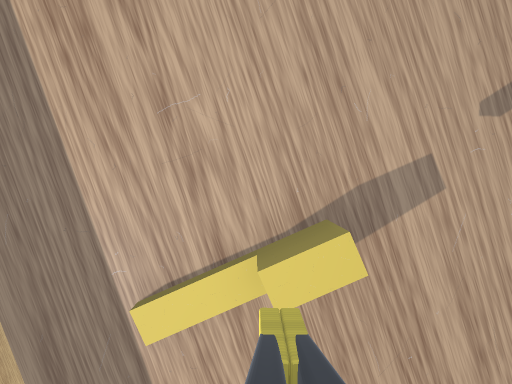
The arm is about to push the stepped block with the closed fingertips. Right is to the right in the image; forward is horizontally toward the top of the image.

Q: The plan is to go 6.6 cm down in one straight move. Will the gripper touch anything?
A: Yes.
